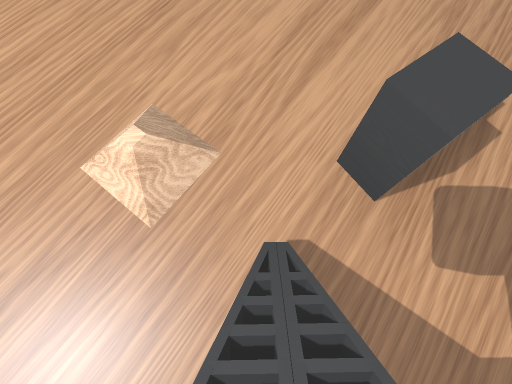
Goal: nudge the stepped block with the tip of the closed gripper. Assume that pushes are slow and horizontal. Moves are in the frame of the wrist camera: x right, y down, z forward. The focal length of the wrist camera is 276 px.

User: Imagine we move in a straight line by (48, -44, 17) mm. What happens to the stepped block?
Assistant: It slides along with almost no turn.
